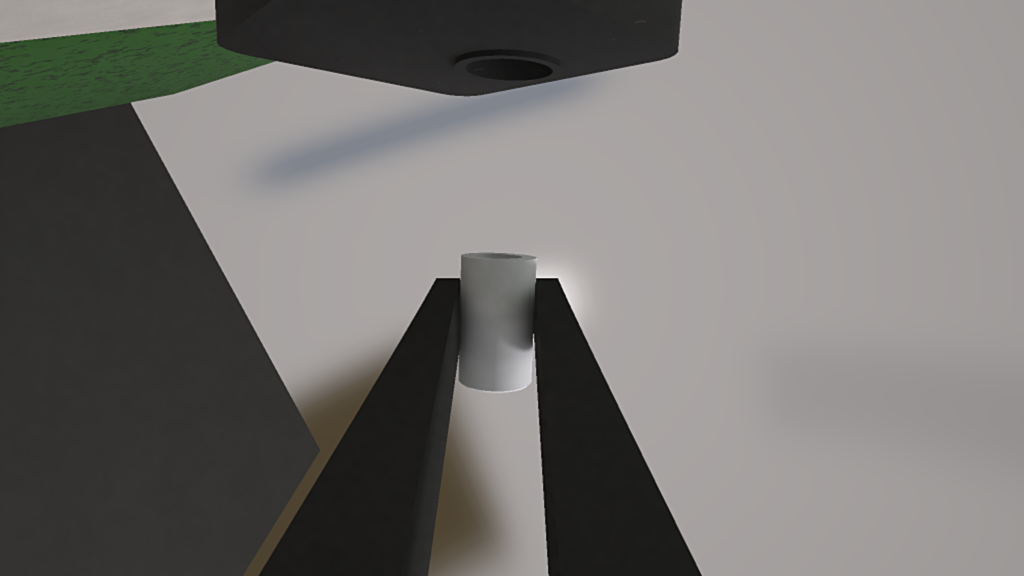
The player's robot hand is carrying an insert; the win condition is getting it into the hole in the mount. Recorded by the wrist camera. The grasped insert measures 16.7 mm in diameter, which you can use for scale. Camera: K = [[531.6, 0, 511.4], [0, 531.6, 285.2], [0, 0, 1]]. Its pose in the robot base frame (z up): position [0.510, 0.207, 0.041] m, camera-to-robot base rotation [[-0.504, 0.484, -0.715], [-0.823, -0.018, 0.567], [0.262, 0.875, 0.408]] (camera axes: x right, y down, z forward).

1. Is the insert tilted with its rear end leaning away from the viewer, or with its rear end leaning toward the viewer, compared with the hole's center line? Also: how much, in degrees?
0 degrees
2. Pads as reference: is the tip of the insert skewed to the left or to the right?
right
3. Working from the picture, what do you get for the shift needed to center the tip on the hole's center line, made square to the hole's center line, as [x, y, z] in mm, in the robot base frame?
[-0.3, -0.7, 0.2]
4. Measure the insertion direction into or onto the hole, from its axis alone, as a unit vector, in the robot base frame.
[-0.39, -0.10, -0.92]
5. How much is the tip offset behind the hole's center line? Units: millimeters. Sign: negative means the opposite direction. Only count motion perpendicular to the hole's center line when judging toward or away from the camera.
0.1
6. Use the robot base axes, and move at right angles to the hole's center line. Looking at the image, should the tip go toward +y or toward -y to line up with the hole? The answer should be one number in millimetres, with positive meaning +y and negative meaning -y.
-0.7
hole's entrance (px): [508, 70]
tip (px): [499, 256]
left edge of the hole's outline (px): [464, 68]
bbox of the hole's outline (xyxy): [464, 58, 552, 80]
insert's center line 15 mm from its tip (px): [496, 322]
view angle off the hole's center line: 77 degrees
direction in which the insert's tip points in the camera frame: [0.04, -0.99, -0.15]
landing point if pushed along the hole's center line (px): [505, 70]
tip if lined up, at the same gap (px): [502, 256]
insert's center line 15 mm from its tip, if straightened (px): [496, 322]
